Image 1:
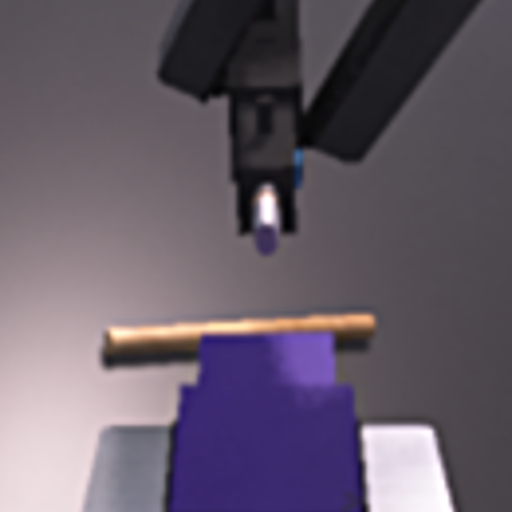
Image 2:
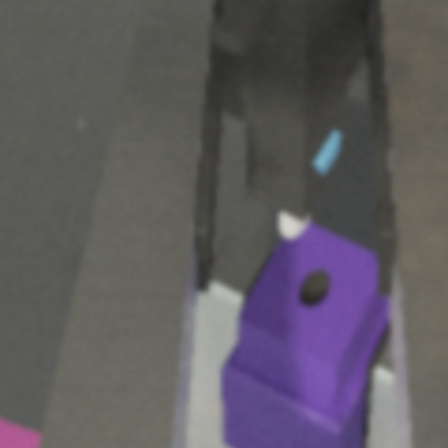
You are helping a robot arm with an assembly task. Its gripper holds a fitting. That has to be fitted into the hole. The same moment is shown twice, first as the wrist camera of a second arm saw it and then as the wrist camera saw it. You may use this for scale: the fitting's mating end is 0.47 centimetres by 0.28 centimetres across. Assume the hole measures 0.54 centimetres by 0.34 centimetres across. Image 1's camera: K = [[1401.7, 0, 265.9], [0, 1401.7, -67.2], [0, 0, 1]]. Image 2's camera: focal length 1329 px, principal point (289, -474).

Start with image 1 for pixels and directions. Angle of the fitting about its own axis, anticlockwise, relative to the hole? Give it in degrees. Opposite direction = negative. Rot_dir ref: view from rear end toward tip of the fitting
-1.5

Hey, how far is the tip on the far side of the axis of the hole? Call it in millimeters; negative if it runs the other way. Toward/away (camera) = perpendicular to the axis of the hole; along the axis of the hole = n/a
-5

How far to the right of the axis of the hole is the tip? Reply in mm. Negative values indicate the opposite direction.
0

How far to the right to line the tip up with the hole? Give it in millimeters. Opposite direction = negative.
0

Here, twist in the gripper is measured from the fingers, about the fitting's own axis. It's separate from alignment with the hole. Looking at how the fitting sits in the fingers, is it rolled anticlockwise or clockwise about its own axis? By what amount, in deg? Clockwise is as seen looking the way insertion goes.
Clockwise, 28.4°
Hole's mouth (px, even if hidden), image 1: (266, 392)
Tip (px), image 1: (266, 239)
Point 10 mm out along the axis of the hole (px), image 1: (266, 325)
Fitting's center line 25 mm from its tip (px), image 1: (266, 118)
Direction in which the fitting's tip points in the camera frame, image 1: [0.00, 0.41, -0.91]
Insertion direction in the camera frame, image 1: [0.00, 0.41, -0.91]
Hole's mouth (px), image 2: (314, 288)
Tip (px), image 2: (295, 220)
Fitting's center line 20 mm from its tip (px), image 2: (297, 89)
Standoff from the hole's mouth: 18 mm
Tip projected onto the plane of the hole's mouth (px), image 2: (294, 325)
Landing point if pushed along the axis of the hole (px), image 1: (266, 351)

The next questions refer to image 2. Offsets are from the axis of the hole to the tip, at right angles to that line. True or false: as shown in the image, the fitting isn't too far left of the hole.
False

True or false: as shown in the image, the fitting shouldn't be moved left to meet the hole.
True
